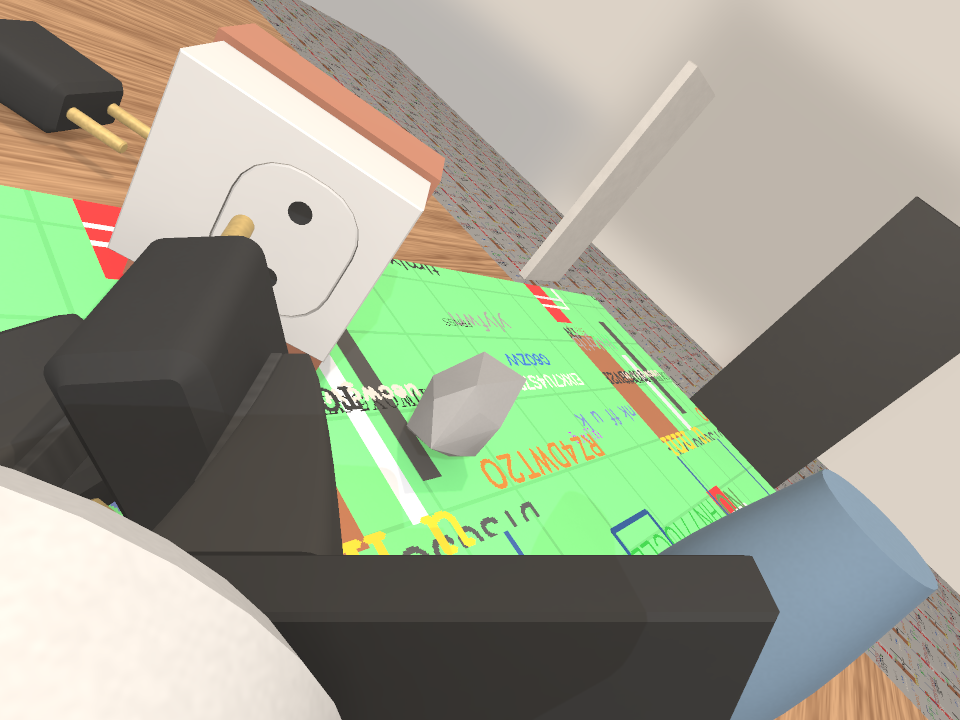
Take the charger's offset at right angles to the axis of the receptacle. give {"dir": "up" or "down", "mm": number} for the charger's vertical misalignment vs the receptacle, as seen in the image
{"dir": "up", "mm": 2.3}
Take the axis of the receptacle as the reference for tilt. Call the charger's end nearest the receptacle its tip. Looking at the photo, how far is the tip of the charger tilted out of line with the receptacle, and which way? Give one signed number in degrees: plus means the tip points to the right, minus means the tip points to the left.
-5°
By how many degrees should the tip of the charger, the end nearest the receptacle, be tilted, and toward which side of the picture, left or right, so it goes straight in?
5° to the right
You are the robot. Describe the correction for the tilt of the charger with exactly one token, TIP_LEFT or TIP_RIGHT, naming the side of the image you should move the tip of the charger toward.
TIP_RIGHT
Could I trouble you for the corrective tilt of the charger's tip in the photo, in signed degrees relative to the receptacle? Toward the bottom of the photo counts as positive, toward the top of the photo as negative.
+4°
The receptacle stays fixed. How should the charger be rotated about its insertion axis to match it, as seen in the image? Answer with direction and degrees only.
clockwise 35 degrees
